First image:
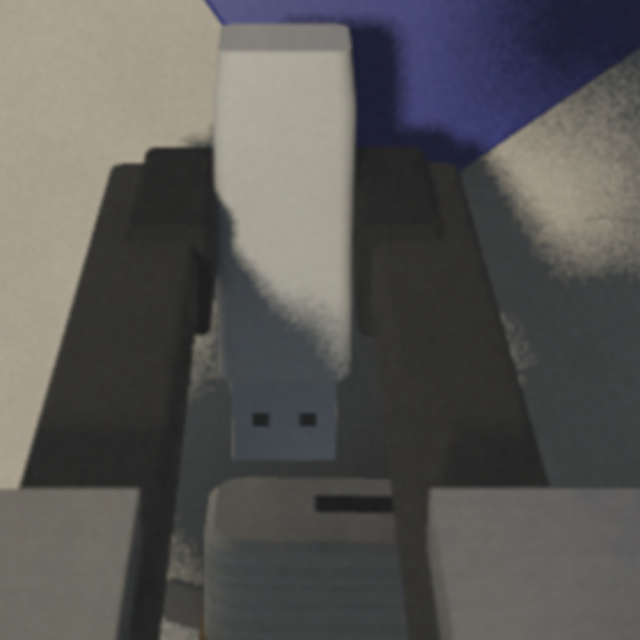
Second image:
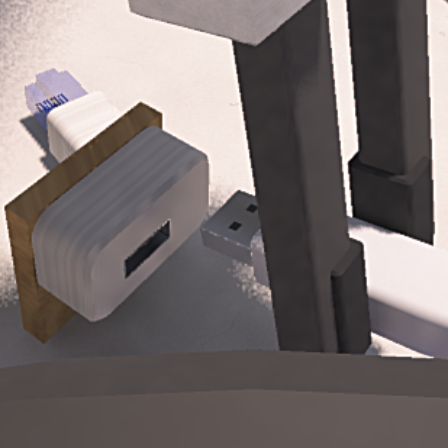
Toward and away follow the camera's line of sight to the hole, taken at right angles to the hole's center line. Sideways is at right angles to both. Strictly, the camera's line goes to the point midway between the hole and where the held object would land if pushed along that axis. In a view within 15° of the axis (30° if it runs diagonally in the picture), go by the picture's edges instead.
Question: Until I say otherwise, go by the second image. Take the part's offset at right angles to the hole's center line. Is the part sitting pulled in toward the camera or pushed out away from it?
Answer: Pushed out away from the camera, 1.0 mm.
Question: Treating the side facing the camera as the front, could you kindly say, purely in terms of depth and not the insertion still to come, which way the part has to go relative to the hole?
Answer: Toward the front
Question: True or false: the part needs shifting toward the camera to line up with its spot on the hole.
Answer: True
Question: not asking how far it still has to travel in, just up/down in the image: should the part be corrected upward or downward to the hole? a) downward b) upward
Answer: a
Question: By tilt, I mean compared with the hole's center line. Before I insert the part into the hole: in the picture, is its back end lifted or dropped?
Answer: Lifted
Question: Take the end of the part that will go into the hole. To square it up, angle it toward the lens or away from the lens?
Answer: Toward the lens
